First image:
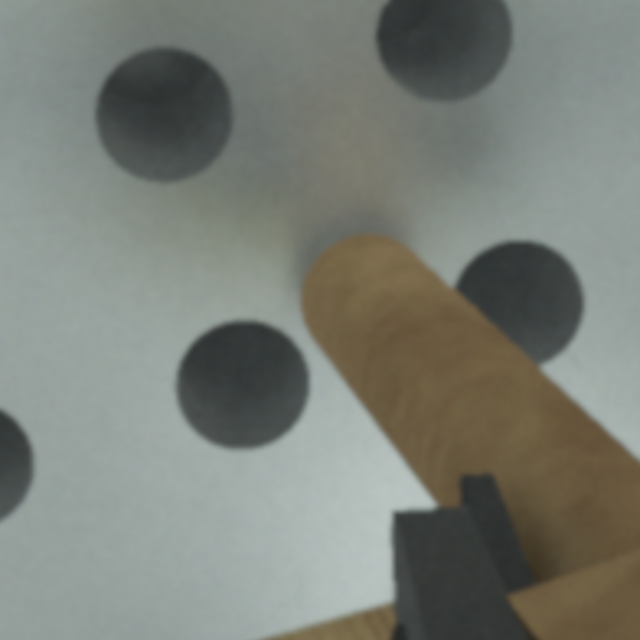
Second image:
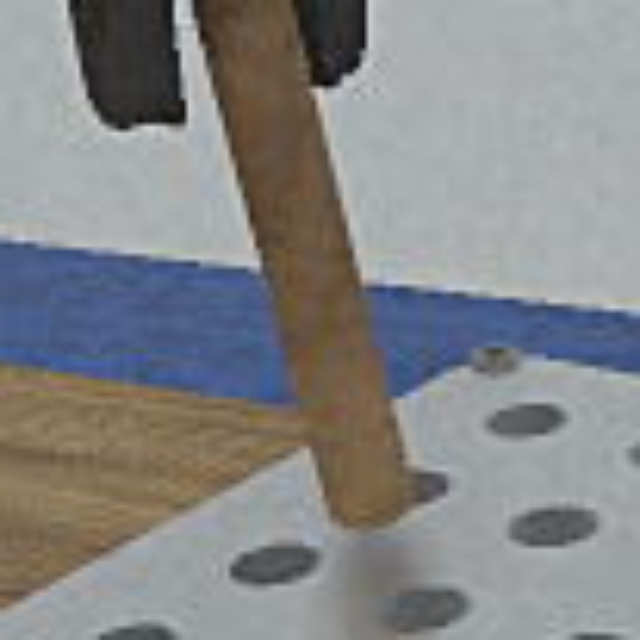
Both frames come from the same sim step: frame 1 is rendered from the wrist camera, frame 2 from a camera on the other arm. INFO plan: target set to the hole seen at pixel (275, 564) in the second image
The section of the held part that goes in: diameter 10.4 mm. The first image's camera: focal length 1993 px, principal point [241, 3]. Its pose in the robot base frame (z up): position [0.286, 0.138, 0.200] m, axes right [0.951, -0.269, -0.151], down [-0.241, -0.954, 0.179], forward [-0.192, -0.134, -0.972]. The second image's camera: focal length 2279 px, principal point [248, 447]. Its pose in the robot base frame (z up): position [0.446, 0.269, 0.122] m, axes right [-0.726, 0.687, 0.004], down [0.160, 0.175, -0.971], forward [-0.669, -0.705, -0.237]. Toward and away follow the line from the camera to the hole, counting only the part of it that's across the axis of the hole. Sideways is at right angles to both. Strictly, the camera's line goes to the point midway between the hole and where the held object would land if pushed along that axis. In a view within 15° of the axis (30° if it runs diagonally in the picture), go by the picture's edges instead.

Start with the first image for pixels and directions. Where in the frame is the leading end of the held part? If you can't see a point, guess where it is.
[362, 295]
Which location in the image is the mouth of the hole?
[517, 305]
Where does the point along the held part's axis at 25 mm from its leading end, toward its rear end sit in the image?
[450, 392]
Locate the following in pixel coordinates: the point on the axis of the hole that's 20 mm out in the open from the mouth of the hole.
[575, 383]
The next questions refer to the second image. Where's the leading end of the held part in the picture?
[374, 513]
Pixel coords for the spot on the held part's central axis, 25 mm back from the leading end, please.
[324, 322]
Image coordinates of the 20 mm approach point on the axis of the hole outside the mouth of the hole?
[248, 405]
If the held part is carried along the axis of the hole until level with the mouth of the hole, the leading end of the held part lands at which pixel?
[377, 533]
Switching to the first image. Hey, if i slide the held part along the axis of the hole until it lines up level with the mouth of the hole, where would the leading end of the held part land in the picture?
[358, 286]
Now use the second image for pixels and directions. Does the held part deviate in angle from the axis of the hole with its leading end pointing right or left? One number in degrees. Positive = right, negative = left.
5
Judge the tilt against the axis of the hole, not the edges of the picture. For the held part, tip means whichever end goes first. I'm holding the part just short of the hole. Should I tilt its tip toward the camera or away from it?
Toward the camera.
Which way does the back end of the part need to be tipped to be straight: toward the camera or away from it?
The back end needs to be tipped away from the camera.
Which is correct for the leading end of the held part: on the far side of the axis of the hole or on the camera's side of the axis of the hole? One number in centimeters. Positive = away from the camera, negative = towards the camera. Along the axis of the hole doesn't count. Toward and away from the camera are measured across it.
0.4
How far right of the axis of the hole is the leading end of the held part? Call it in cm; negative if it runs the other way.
1.2
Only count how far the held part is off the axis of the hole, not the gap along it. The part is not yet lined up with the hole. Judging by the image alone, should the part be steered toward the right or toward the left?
Toward the left
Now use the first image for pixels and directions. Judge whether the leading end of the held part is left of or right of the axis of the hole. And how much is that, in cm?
1.0 cm left
